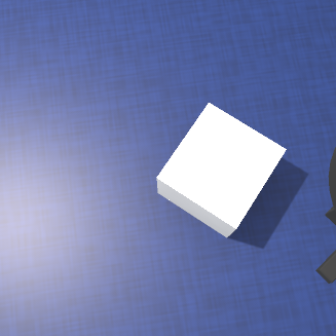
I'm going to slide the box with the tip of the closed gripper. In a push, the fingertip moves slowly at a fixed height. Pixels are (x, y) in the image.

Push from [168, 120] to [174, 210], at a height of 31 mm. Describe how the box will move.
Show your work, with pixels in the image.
In the image, it goes mostly down.
The center of mass is at [218, 172].
The push's line passes left of the center of mass.
Pushing down, left of the center of mass, turns it counterclockwise.
Answer: It slides, and turns counterclockwise by about 30° (seen from above).
